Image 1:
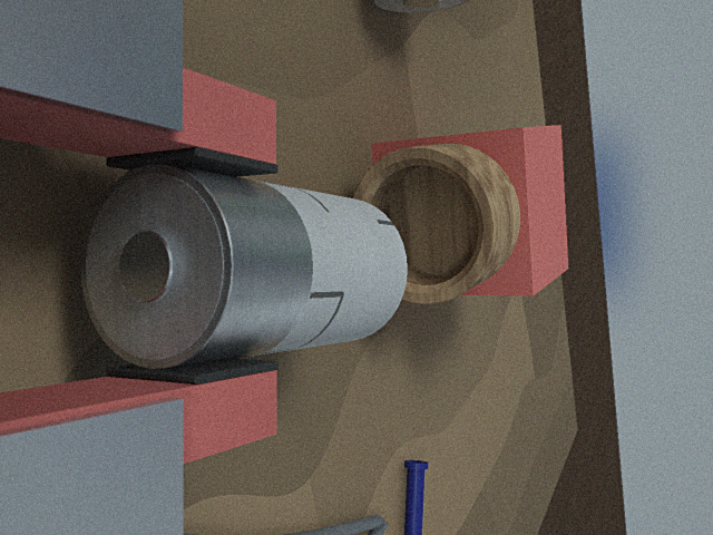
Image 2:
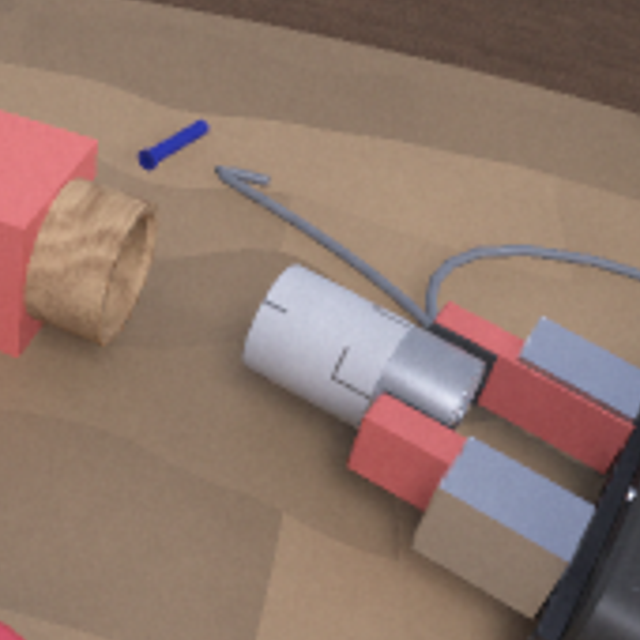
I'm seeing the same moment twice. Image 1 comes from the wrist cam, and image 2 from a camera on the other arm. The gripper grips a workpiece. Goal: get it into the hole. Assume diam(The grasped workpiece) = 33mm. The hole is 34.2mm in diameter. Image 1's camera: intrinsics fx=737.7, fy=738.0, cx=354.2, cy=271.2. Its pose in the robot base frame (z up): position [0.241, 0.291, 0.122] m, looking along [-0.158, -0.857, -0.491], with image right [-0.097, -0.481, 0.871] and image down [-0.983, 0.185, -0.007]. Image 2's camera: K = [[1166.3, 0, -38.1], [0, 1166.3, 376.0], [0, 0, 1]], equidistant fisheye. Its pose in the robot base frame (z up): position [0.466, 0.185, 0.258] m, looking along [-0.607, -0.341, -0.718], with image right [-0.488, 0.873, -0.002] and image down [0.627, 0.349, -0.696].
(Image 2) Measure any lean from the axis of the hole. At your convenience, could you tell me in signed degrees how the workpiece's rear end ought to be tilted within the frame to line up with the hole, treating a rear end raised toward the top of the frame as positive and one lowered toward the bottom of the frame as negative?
+7°
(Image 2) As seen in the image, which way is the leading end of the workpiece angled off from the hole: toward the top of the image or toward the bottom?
top
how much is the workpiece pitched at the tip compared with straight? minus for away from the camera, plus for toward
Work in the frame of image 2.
-8°
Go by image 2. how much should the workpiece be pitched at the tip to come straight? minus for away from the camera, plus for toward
+8°
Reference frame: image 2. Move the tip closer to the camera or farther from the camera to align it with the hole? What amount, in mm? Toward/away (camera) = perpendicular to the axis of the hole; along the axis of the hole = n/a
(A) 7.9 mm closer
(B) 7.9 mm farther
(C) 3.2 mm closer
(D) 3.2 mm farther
C
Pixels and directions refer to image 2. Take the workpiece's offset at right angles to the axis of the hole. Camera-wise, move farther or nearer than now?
Nearer
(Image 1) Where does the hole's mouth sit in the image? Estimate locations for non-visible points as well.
[418, 227]
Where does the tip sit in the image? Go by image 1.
[343, 269]
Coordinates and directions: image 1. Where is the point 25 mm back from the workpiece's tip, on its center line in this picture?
[280, 268]
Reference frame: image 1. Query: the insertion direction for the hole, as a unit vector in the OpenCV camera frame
[0.48, -0.19, 0.86]
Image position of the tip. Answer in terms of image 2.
[271, 315]
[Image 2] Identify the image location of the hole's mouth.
[130, 274]
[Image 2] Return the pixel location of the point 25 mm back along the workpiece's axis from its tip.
[347, 355]
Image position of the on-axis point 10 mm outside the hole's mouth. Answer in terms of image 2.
[162, 285]
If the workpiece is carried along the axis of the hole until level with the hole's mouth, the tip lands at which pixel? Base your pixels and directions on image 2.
[135, 266]
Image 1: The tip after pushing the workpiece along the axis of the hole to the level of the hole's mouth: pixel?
[418, 241]
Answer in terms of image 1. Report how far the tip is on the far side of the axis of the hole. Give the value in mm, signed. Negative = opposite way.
+1.3
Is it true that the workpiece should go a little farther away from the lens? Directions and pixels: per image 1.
No
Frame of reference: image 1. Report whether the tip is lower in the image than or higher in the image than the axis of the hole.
lower
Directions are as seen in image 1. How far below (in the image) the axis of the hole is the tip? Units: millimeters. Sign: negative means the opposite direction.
+3.9
